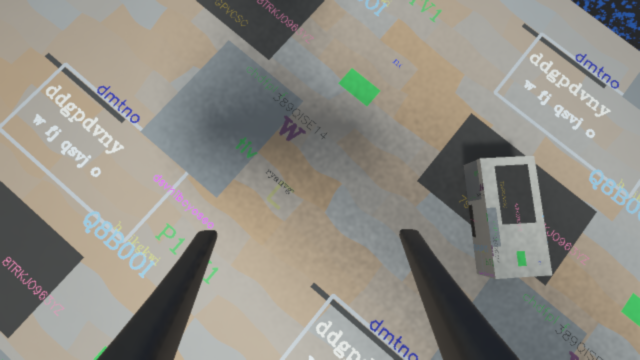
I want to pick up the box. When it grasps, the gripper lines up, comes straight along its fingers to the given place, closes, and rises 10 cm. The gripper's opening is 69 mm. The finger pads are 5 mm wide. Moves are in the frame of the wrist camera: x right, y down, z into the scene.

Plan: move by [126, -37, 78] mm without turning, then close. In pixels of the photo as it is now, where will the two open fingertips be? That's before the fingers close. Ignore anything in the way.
[463, 153] and [573, 153]

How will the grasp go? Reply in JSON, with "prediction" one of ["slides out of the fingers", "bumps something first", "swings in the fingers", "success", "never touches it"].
{"prediction": "never touches it"}

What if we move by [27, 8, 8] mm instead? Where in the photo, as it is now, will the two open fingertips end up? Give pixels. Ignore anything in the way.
[290, 251] and [460, 249]
